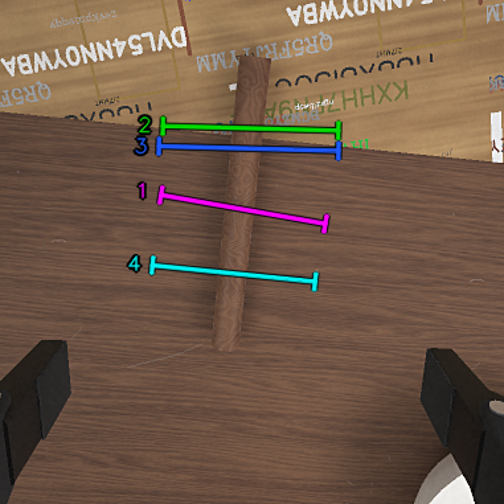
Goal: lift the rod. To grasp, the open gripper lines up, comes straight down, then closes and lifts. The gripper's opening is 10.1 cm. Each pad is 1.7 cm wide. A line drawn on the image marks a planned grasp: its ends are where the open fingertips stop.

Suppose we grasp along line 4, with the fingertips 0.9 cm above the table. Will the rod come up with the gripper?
Yes.
